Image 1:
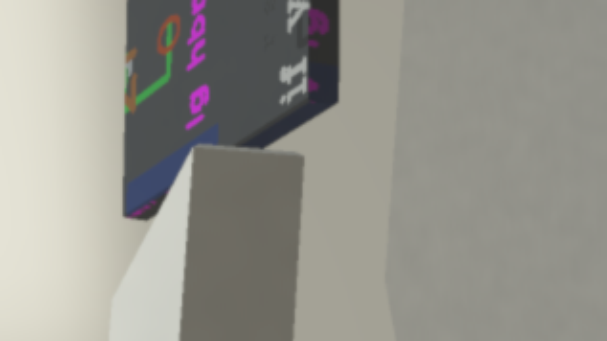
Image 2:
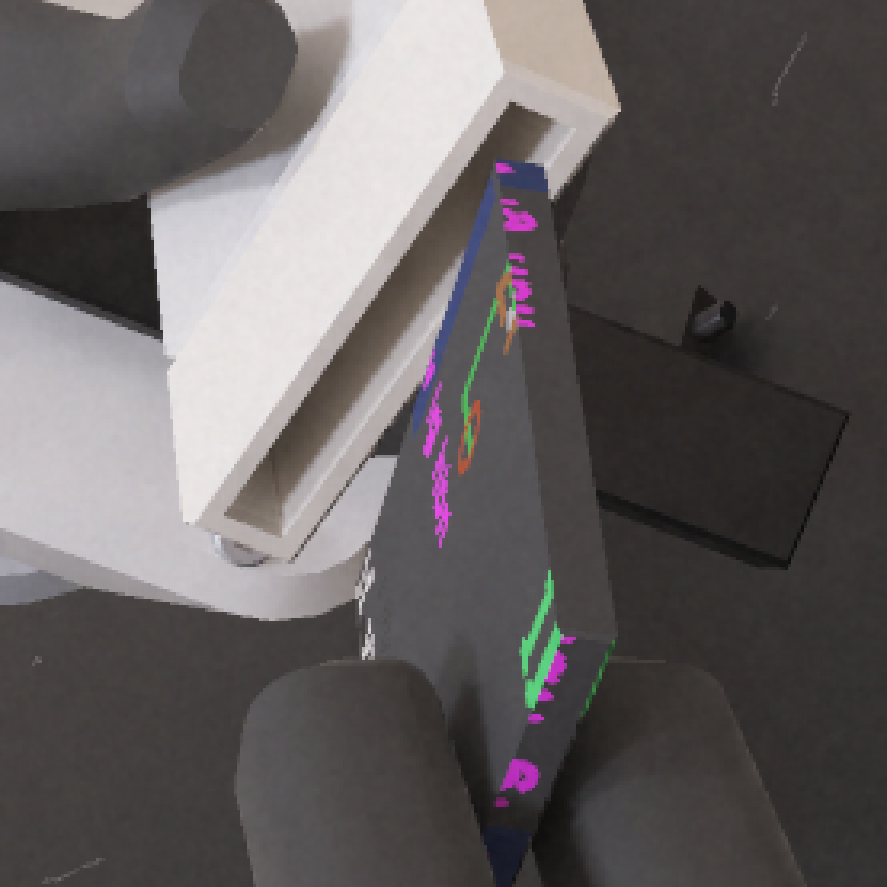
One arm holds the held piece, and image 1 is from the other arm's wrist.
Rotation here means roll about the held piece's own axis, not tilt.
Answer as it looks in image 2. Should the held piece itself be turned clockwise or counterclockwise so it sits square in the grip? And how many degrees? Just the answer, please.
5° counterclockwise
